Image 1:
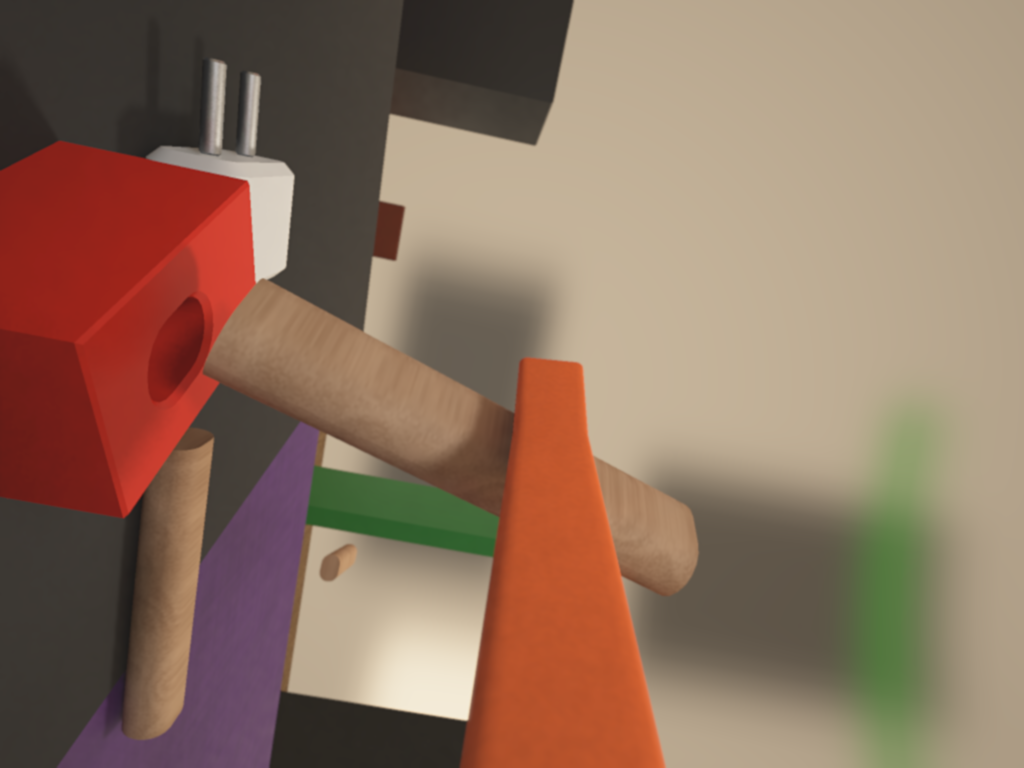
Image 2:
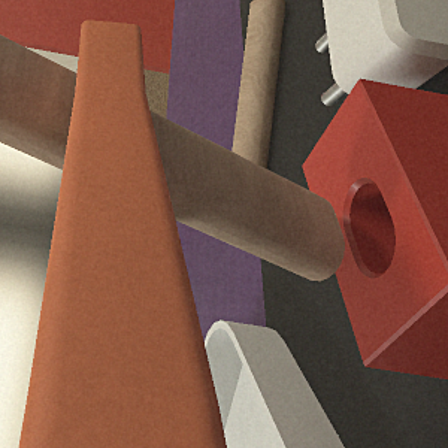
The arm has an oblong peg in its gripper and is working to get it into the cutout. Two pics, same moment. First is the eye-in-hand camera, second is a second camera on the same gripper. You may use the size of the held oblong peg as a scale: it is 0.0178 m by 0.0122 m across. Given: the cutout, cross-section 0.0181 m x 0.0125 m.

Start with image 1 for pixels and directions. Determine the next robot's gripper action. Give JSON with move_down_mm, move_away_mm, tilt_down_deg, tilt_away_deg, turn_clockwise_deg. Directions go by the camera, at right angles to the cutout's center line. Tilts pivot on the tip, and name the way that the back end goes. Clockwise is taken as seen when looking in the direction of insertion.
{"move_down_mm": 4.9, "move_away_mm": 3.8, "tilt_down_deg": -17, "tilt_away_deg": -13, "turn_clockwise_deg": 0}
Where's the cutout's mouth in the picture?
(183, 349)
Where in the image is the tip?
(234, 324)
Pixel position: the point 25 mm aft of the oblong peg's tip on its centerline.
(391, 405)
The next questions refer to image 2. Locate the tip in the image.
(315, 237)
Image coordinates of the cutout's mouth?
(367, 226)
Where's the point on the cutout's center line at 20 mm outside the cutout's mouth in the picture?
(269, 209)
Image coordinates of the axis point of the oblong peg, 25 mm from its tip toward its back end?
(219, 191)
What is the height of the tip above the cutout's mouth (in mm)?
7.8 mm
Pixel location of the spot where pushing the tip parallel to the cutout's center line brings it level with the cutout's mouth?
(352, 243)
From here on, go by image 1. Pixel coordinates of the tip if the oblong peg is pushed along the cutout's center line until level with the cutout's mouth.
(178, 314)
